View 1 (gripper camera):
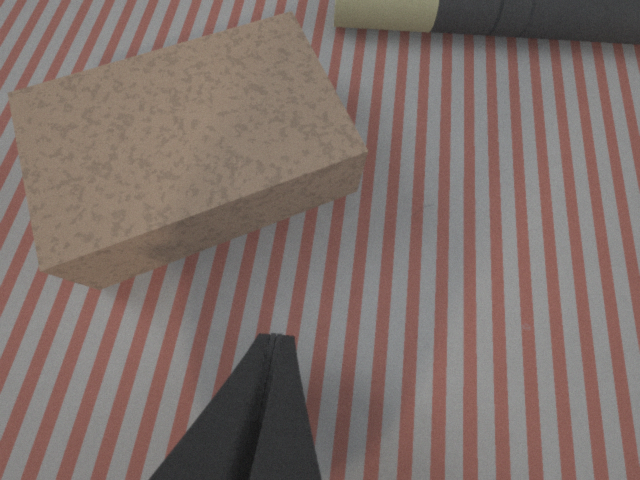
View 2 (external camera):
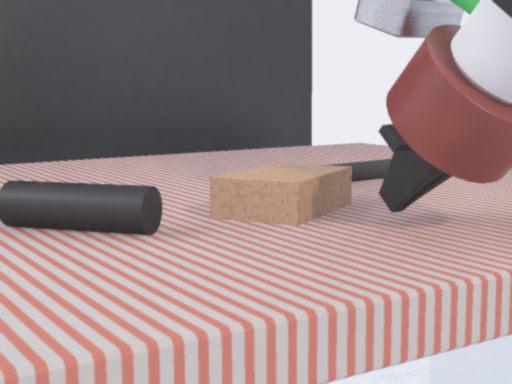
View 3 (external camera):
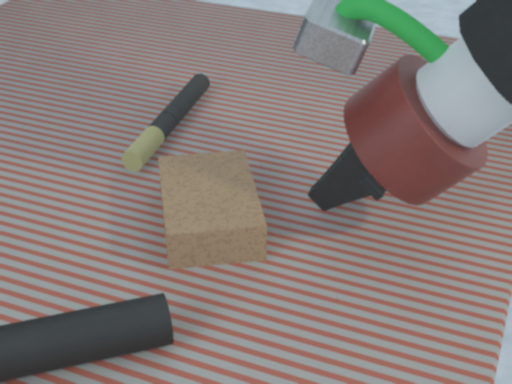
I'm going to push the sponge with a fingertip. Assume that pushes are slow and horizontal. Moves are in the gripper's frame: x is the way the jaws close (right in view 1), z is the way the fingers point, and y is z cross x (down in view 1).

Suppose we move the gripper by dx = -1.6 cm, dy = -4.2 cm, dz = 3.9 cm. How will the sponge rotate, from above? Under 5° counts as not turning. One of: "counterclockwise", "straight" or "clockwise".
counterclockwise

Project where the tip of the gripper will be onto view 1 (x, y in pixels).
[247, 168]

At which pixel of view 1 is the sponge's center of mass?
[198, 146]
